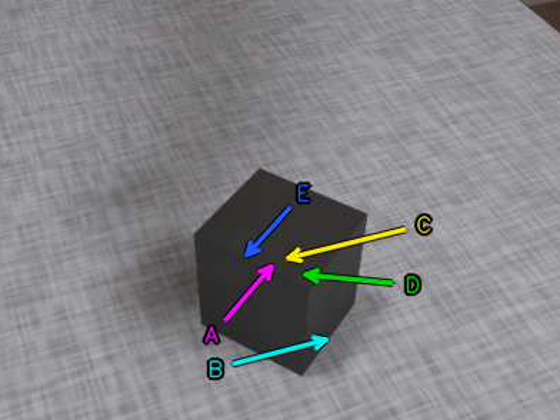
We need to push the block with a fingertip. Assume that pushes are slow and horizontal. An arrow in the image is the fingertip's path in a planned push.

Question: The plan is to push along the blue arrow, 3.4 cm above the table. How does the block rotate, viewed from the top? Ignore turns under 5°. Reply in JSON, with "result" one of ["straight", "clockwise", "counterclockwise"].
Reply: {"result": "counterclockwise"}
